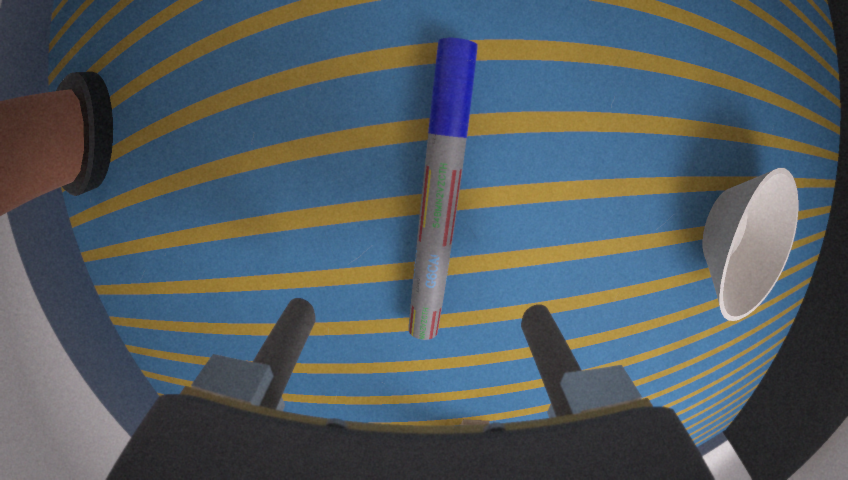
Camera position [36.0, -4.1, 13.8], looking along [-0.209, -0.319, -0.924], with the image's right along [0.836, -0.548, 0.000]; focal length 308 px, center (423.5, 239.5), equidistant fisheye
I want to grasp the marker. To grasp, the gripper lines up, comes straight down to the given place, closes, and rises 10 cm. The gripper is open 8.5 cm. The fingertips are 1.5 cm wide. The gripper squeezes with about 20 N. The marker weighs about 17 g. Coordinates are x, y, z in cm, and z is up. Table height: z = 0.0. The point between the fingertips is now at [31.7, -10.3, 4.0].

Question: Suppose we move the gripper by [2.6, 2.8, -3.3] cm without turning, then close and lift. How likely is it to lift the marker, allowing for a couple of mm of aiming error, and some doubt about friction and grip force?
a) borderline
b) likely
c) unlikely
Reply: b
